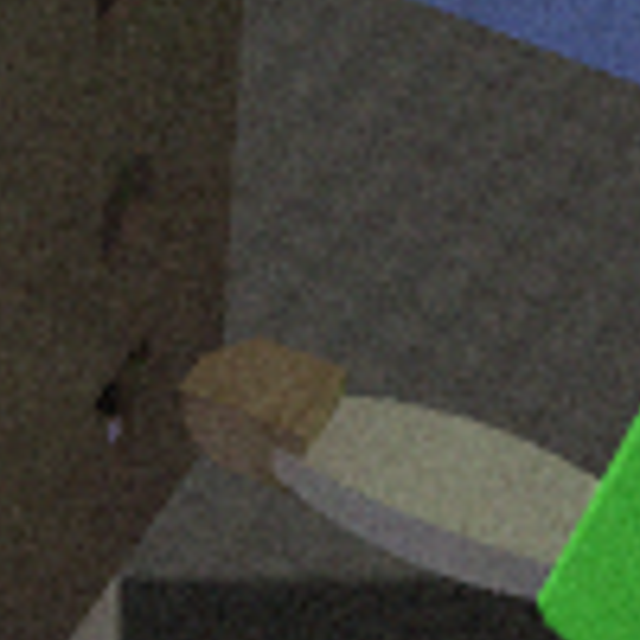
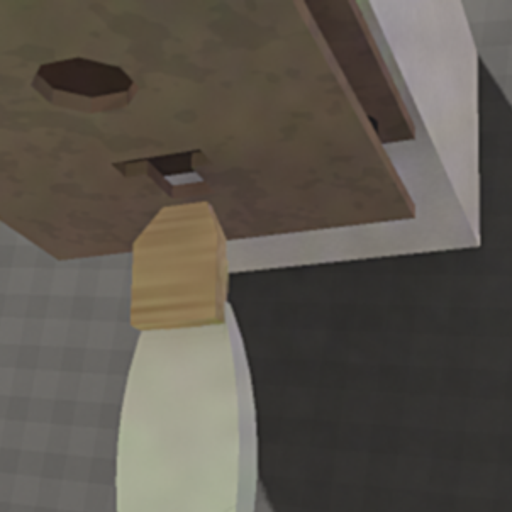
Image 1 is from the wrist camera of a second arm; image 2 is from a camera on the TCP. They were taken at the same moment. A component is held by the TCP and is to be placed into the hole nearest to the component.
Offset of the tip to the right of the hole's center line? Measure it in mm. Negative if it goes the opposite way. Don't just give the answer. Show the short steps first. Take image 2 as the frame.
Tip at (194, 212), hole at (174, 176)
Gap along the axis ≈ 5.0 mm
Pushed straight in, it lands at (196, 167)
Its miss has a component of 21.3 px right
Scale that way ≈ 9.49 px/mm
Offset = 21.3 / 9.49 = 2.2 mm
So: +2.2
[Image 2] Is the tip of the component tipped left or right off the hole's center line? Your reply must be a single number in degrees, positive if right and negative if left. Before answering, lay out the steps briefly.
Tip at (194, 212)
20 mm back along its center line: (188, 402)
If it were straight, that would be at (184, 401)
The difference has a component of 3.8 px right
At about 10.06 px/mm, that's 3.8 / 10.06 = 0.4 mm
Its rear end leans asin(0.4 / 20) = 1° that way, so its tip points left
So: -1
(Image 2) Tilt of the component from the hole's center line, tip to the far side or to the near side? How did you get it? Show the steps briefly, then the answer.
Tip at (194, 212)
20 mm back along its center line: (188, 402)
If it were straight, that would be at (184, 401)
The difference has a component of 2.0 px to the far side
At about 2.31 px/mm, that's 2.0 / 2.31 = 0.9 mm
Its rear end leans asin(0.9 / 20) = 3° that way, so its tip points to the near side
So: near side
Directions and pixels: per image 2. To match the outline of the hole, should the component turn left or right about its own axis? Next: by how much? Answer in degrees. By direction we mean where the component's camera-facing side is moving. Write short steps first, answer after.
Across its tip, its midline runs from (172, 215) to (215, 209)
Matched to the hole, that would run from (172, 215) to (215, 209)
So it's rolled about 0°
So: 0°
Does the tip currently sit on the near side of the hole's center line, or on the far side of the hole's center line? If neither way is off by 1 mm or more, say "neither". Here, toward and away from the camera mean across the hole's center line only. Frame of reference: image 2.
near side
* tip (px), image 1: (189, 393)
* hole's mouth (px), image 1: (122, 409)
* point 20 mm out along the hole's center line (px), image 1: (330, 481)
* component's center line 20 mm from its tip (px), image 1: (397, 474)
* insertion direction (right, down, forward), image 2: [0.05, -0.97, 0.22]
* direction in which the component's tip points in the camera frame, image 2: [0.03, -0.98, 0.18]
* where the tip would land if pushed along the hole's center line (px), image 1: (138, 376)
